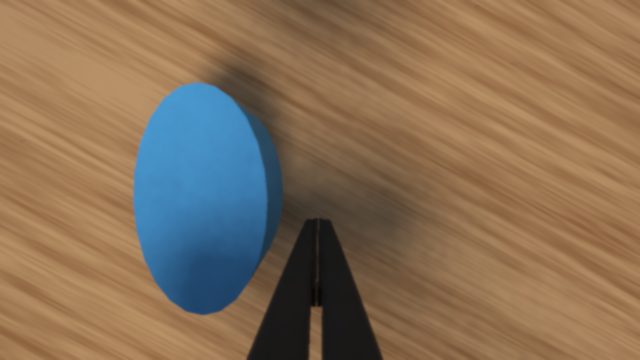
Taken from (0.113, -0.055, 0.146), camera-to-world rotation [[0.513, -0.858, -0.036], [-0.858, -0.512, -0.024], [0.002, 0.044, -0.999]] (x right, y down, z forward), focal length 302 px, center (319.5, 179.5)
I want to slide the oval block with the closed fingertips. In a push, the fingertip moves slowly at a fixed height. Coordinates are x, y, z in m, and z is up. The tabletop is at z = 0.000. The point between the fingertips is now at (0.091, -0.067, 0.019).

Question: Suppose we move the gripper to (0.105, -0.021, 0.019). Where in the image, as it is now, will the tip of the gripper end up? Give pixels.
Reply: (241, 141)

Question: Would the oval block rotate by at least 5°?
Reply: Yes

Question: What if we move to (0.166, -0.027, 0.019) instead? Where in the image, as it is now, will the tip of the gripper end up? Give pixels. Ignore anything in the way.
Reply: (327, 20)

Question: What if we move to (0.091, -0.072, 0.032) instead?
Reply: (329, 239)
